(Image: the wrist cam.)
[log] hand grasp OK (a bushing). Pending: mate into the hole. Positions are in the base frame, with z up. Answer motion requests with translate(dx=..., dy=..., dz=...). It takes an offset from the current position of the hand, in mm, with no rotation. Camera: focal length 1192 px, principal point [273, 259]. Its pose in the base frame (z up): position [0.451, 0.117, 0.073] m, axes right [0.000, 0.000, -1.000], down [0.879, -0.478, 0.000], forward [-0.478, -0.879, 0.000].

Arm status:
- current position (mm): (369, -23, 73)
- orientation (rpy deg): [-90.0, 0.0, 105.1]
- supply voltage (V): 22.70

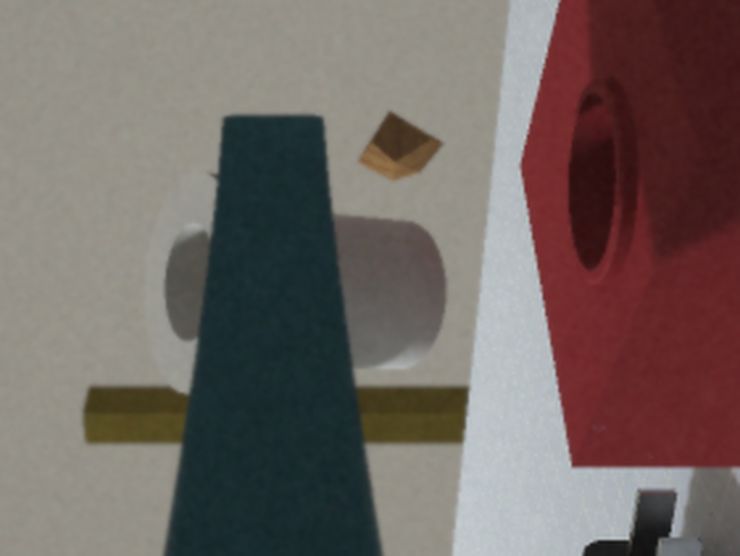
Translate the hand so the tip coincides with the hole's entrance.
translate(dx=-7, dy=19, dz=-23)
